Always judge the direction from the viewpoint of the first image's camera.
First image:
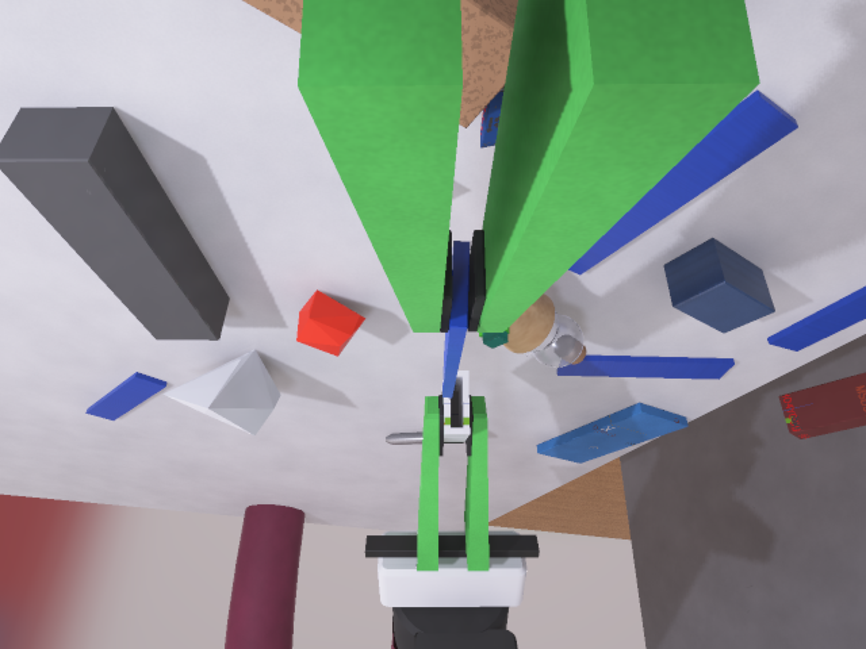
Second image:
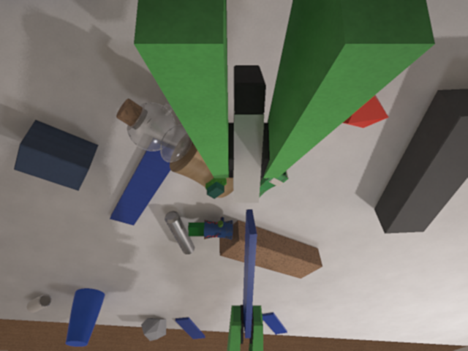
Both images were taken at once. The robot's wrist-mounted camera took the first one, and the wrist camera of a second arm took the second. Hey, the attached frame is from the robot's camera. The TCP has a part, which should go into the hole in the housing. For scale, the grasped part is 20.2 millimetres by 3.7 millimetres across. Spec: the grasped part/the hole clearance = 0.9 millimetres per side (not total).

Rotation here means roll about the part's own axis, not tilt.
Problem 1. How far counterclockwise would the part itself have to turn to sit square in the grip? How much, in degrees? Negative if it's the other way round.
3
